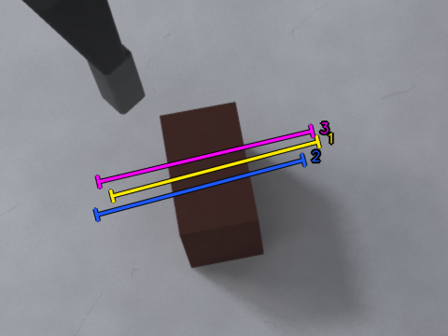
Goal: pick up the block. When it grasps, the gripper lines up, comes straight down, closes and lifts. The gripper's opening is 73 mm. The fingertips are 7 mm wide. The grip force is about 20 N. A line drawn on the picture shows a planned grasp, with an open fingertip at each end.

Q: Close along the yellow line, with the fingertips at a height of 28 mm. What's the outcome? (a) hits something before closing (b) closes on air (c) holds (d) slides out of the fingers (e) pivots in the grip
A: c
